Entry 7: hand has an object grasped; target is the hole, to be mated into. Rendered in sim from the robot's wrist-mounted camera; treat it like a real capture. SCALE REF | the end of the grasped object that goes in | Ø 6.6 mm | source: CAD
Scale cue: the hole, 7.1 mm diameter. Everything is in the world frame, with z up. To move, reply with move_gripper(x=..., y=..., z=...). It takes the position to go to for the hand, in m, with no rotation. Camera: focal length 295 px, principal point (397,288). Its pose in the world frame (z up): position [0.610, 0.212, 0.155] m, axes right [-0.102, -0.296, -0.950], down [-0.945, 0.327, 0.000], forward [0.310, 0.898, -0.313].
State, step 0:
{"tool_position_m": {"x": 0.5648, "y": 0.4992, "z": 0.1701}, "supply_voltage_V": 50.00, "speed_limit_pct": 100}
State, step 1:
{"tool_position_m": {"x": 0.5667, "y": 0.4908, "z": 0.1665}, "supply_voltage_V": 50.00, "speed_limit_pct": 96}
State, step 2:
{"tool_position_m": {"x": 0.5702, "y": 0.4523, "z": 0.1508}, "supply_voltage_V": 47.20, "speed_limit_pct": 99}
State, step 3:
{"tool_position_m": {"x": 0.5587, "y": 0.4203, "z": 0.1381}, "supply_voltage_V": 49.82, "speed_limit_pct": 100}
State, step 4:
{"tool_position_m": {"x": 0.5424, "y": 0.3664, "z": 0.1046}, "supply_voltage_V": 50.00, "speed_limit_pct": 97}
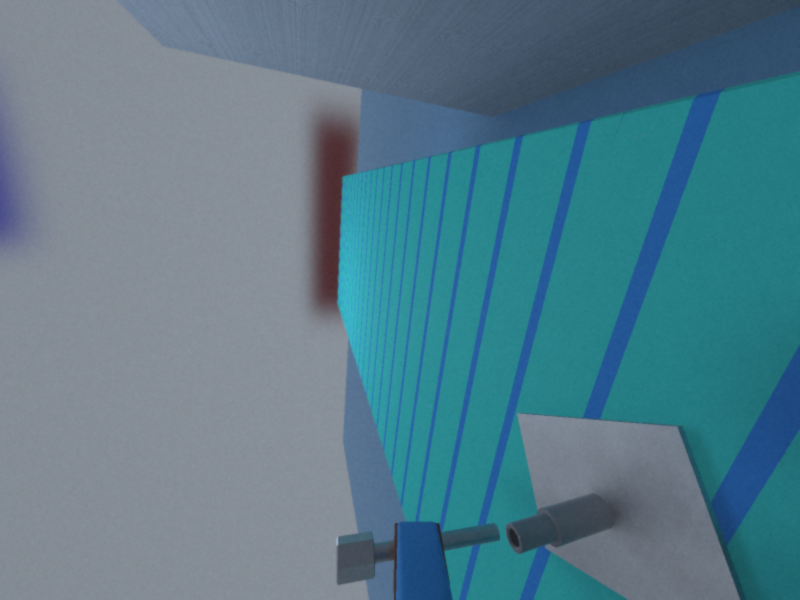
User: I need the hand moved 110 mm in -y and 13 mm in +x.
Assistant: move_gripper(x=0.5554, y=0.2564, z=0.1046)
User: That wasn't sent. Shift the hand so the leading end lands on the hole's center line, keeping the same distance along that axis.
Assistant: move_gripper(x=0.5378, y=0.3668, z=0.1046)
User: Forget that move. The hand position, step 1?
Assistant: {"x": 0.5667, "y": 0.4908, "z": 0.1665}
